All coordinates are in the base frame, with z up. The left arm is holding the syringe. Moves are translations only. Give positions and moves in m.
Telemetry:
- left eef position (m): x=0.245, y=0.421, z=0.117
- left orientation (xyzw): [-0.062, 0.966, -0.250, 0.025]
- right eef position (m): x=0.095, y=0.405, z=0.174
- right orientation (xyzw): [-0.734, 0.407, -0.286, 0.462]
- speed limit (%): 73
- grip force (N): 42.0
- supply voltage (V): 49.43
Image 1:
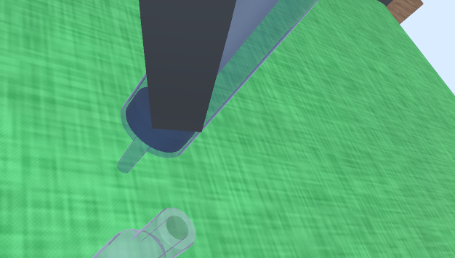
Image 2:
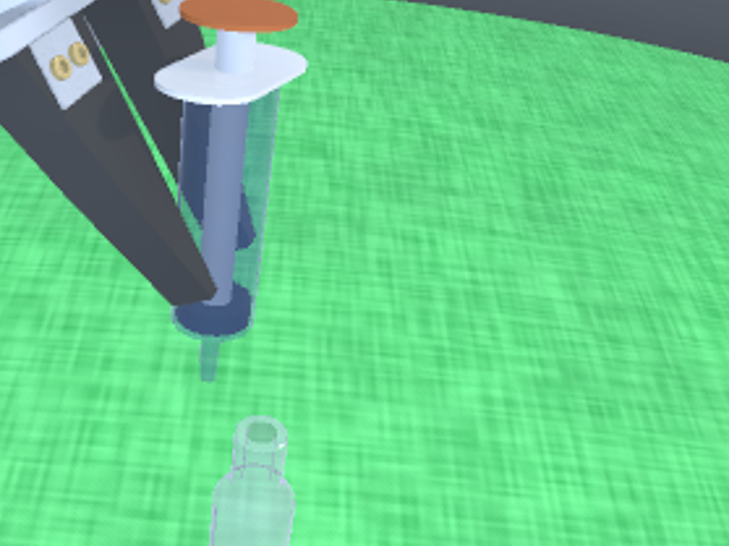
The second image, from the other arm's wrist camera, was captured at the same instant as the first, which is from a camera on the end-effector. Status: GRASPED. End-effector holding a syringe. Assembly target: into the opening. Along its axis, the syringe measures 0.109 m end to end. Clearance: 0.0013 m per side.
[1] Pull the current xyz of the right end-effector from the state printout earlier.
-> x=0.095, y=0.405, z=0.174

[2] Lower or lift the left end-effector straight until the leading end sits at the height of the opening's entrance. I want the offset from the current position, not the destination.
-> x=0.000, y=0.000, z=0.000
